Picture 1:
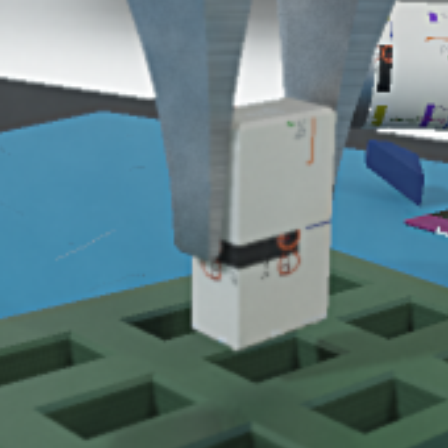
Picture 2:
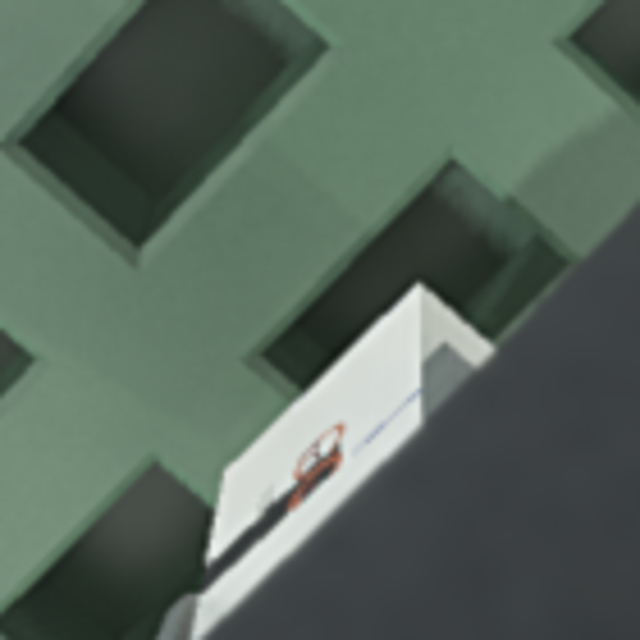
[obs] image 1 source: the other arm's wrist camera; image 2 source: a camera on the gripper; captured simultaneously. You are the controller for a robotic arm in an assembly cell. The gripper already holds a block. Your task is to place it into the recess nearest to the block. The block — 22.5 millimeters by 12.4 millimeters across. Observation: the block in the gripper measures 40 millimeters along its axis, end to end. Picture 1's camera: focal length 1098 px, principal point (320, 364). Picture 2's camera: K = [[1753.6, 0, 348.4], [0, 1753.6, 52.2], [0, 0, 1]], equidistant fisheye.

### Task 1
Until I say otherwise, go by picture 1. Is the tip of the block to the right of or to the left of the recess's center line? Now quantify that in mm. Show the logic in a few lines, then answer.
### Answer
Leading end at (261, 326), recess at (277, 354)
Gap along the axis ≈ 8.0 mm
Pushed straight in, it lands at (259, 366)
Its miss has a component of 17.5 px to the left
Scale that way ≈ 5.21 px/mm
Offset = 17.5 / 5.21 = 3.4 mm
=> 3.4 mm left

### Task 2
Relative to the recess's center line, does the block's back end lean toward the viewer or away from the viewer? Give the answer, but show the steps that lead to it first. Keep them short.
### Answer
If it were straight, the block would be seen about 69° from end-on
It's seen about 67° from end-on
Its back end leans 69 - 67 = 2° toward the viewer, so its leading end points away from the viewer
=> Toward

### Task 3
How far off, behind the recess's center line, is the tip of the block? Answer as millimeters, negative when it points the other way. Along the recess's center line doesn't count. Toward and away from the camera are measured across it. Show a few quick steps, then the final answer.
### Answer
Picture 1: leading end at (261, 326), recess at (277, 354)
Picture 2: leading end at (378, 424), recess at (414, 314)
Let g be the gap along the axis, d the offset away from picture 1's camera, and s the offset to the right in picture 1
s ≈ -3.4 mm
In picture 1 it looks 5.1 mm out along the axis: 0.93 g + 0.37 d = 5.1
In picture 2 it looks 8.5 mm out along the axis: 0.34 g - 0.94 d + 0.03 s = 8.5
Solving: g = 8.0 mm, d = -6.3 mm
=> -6.3
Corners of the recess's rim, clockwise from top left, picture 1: (208, 358), (296, 332), (343, 351), (256, 380)
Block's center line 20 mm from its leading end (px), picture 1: (262, 224)
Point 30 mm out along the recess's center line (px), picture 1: (284, 204)
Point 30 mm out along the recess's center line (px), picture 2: (426, 466)
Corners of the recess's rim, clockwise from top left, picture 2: (453, 160), (572, 267), (376, 460), (258, 359)
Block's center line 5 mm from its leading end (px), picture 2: (377, 453)
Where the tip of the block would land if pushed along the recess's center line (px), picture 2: (377, 386)

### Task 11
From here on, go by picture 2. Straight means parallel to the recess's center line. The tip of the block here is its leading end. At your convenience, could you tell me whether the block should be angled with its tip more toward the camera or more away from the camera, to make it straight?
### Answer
Away

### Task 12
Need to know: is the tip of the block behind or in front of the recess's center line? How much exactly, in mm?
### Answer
6.2 mm behind
